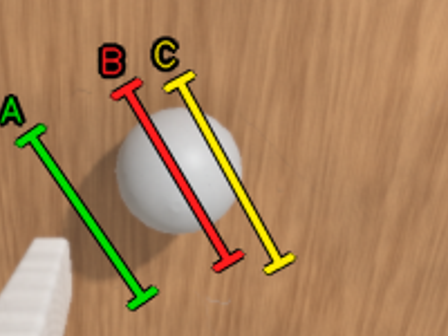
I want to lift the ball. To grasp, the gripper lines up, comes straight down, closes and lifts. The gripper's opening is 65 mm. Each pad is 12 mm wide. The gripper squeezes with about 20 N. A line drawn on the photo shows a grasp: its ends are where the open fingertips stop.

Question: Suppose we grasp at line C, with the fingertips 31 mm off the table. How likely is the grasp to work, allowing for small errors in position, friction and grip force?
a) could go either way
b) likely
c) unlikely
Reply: c
